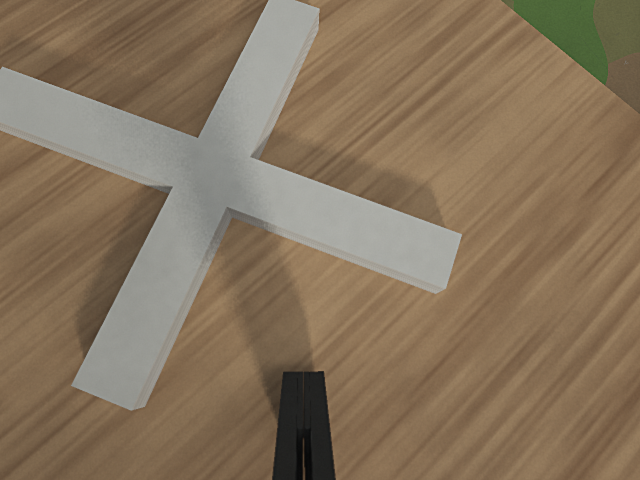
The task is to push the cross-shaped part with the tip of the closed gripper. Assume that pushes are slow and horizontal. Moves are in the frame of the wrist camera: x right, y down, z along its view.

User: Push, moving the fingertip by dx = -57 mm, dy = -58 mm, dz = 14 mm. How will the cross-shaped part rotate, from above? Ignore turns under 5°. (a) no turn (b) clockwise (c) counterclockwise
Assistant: b
